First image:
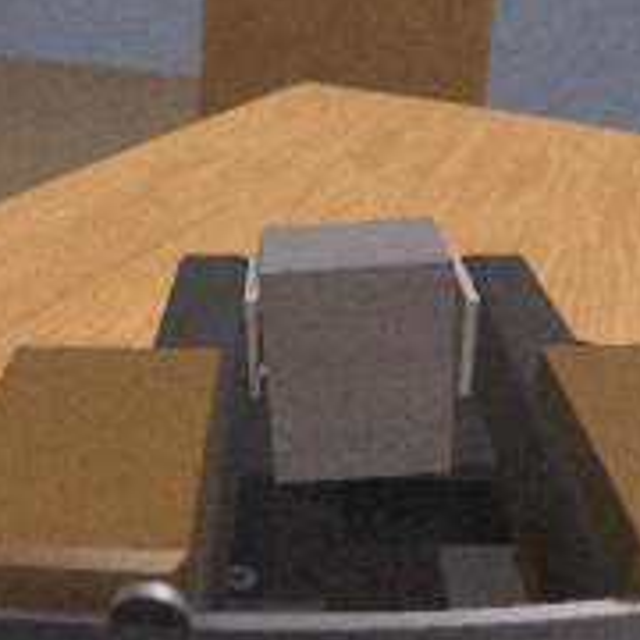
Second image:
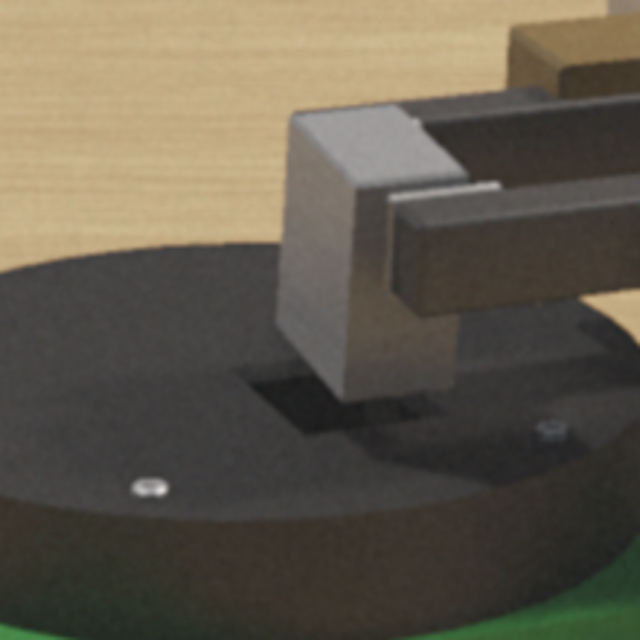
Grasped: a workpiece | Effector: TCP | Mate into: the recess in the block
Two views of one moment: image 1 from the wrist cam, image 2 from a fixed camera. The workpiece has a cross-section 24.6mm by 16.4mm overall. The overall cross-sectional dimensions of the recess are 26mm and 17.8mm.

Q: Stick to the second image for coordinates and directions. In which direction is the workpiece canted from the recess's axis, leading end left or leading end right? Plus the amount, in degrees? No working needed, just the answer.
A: left, 3°
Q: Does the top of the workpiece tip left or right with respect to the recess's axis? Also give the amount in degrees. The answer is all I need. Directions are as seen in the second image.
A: right, 3°
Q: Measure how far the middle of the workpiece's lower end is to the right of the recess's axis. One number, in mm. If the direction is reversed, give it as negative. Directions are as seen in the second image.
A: 4
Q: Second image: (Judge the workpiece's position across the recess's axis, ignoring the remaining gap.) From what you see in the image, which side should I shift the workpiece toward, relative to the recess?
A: The left
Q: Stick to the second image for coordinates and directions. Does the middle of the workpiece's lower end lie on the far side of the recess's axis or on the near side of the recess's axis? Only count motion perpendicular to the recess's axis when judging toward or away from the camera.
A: near side
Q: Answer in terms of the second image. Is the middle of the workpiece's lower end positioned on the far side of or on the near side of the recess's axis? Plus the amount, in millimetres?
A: near side, 10 mm
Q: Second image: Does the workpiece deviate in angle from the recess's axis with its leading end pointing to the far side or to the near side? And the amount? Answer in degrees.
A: far side, 7°
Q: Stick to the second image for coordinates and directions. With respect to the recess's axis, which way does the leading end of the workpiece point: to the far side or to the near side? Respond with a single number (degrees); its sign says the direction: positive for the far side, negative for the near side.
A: 7
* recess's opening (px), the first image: [427, 500]
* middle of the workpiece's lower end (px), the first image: [360, 449]
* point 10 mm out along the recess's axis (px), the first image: [436, 445]
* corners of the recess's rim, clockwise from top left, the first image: [339, 465], [497, 470], [521, 537], [345, 533]
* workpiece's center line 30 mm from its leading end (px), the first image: [352, 259]
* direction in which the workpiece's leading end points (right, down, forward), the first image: [0.07, 0.93, 0.35]
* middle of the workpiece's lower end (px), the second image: [363, 359]
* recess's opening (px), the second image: [336, 391]
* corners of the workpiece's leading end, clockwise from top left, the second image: [281, 329], [381, 317], [446, 389], [344, 403]
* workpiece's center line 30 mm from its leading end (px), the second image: [376, 160]
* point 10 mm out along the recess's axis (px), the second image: [336, 324]
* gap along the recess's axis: 9 mm
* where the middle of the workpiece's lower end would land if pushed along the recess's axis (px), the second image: [363, 417]
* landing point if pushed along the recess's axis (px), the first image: [354, 496]
